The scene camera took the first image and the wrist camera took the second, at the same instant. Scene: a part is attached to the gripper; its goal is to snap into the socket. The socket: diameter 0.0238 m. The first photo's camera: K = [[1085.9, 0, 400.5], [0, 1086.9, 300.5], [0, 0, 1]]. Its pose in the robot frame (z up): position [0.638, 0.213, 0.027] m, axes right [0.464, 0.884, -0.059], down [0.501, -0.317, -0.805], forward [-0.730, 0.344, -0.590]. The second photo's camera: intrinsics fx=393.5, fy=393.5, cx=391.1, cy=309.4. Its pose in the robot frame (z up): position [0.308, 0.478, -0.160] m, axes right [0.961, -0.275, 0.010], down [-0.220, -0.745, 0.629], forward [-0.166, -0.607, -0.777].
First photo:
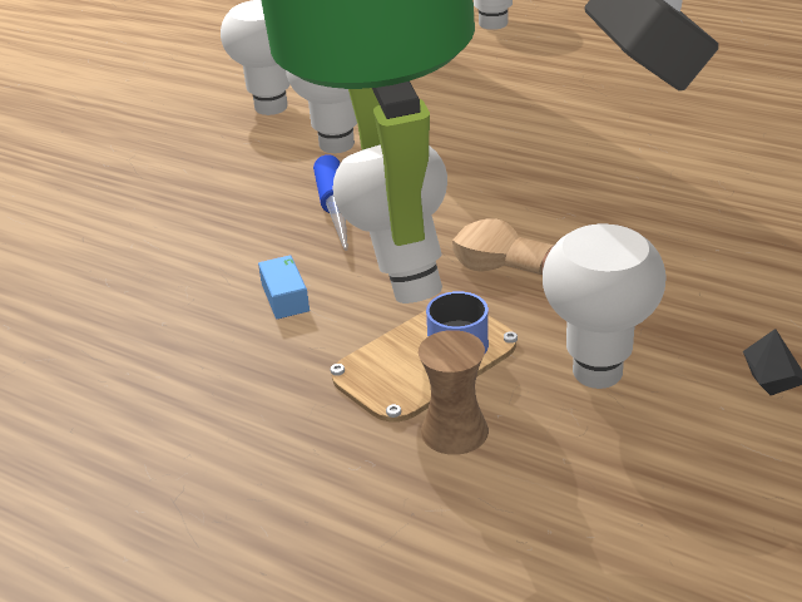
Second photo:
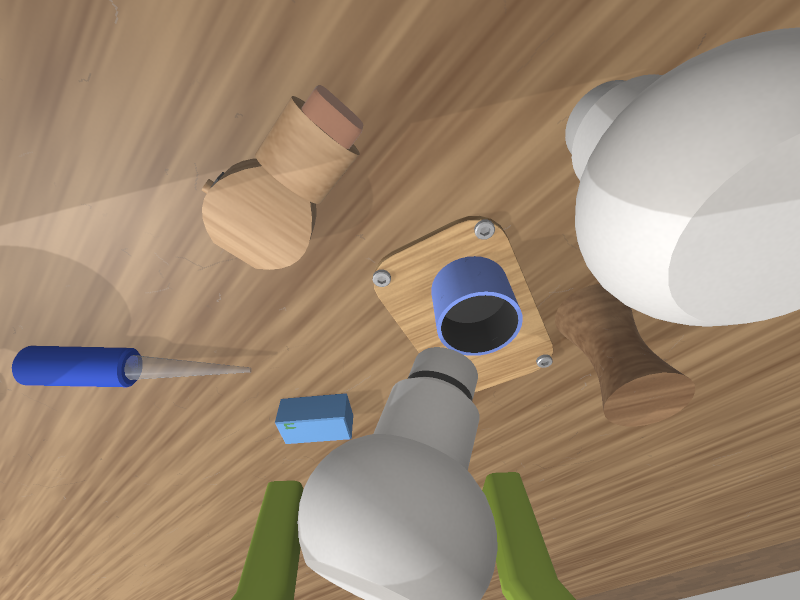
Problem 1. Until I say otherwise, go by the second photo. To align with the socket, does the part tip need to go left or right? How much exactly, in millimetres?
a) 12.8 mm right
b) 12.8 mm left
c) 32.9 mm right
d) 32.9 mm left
a
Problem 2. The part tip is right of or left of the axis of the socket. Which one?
Left
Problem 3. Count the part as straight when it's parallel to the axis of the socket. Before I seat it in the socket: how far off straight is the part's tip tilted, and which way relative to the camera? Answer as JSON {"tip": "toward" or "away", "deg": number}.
{"tip": "toward", "deg": 2.0}
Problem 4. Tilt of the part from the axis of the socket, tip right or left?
Right
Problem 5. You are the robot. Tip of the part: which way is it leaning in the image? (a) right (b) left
a
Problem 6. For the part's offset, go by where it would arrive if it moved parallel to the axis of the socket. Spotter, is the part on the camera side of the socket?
No
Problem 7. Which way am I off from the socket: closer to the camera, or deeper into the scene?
Deeper into the scene.
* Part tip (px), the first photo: (419, 294)
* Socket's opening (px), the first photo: (457, 309)
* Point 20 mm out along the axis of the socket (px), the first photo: (455, 271)
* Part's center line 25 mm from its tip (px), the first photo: (404, 239)
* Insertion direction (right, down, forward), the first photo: [0.06, 0.81, 0.59]
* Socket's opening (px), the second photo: (479, 325)
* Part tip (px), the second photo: (446, 367)
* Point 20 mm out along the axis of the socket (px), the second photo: (492, 374)
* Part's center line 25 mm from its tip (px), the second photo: (424, 436)
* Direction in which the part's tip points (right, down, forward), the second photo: [0.34, -0.69, 0.64]
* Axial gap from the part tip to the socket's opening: 4.2 mm
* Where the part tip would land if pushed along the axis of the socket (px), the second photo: (445, 358)
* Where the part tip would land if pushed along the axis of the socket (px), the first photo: (419, 302)
